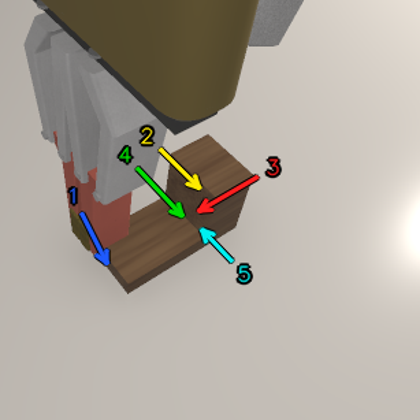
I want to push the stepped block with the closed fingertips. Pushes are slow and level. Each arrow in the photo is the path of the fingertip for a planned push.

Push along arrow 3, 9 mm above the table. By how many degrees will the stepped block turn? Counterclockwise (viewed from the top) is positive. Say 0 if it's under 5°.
0
